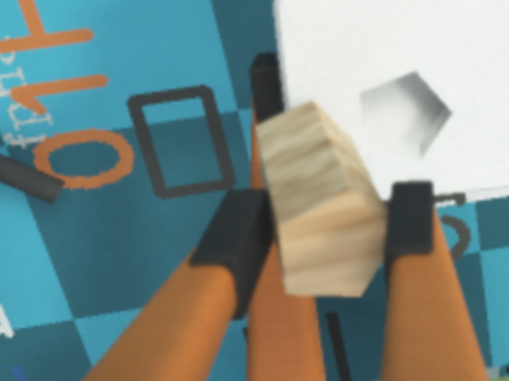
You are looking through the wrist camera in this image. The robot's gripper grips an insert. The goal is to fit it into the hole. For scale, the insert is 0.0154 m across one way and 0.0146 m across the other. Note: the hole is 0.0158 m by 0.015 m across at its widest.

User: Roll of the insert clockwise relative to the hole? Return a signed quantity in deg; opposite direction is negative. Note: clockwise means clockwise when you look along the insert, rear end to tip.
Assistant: 0
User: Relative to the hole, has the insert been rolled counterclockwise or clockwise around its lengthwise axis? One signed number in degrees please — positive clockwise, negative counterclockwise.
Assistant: 0
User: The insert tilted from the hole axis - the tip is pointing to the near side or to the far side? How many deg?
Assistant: 0°
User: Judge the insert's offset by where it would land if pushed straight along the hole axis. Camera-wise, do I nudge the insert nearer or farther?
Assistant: nearer
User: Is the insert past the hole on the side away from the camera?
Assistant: Yes
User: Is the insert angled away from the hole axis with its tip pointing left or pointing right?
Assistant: left
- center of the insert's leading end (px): x=301, y=146
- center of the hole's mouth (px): x=402, y=117
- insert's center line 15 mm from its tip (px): x=316, y=192
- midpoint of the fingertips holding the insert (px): x=332, y=211
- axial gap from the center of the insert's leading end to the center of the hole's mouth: 2.2 mm
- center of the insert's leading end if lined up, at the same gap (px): x=403, y=122
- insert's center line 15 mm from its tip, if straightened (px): x=291, y=193
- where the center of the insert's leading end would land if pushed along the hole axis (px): x=302, y=140
